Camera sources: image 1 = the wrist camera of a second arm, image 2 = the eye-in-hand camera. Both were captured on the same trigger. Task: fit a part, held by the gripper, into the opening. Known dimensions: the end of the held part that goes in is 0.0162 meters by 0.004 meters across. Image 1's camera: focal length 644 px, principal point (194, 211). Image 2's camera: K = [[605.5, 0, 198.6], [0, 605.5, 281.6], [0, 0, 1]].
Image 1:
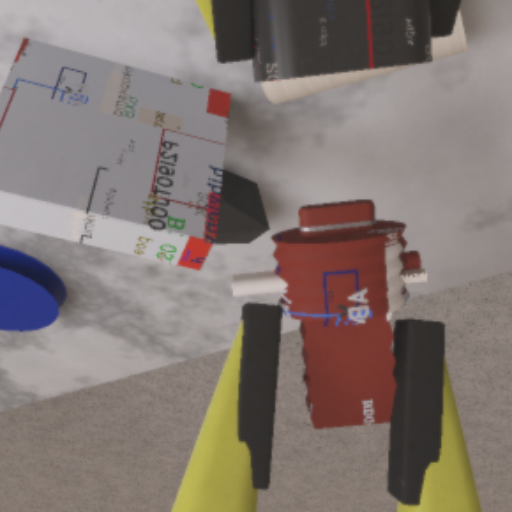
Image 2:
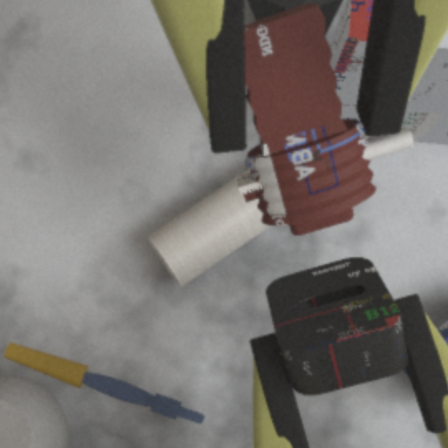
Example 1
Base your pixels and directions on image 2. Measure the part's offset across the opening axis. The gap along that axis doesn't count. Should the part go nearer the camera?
No

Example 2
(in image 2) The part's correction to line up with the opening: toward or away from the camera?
Away

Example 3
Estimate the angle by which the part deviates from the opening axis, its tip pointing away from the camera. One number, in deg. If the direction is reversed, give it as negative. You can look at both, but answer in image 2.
-1.4

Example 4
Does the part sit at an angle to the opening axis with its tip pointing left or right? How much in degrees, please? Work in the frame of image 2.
0.2° right

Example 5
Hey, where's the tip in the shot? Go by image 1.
(336, 204)

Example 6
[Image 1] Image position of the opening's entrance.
(321, 74)

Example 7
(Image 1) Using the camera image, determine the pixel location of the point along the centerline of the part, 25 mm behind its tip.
(343, 313)

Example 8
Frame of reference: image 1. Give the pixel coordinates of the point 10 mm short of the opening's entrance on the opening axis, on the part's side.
(324, 120)

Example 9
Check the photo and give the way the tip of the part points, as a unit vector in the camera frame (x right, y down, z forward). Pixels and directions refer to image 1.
[-0.12, -0.97, -0.22]

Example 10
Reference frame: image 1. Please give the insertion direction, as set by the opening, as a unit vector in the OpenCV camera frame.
[-0.12, -0.97, -0.19]

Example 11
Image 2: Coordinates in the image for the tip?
(322, 225)

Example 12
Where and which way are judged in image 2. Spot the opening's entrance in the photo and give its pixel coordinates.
(335, 296)

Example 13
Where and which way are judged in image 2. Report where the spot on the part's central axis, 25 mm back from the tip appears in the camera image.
(300, 131)

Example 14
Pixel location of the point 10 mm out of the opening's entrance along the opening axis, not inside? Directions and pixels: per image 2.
(328, 267)

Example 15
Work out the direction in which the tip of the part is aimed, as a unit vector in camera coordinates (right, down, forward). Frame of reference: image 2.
[0.30, 0.82, 0.48]

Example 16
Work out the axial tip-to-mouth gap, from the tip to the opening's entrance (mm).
27.4

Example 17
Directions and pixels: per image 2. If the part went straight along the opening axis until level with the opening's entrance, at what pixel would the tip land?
(342, 311)

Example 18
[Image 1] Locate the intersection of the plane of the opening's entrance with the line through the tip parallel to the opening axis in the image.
(326, 73)
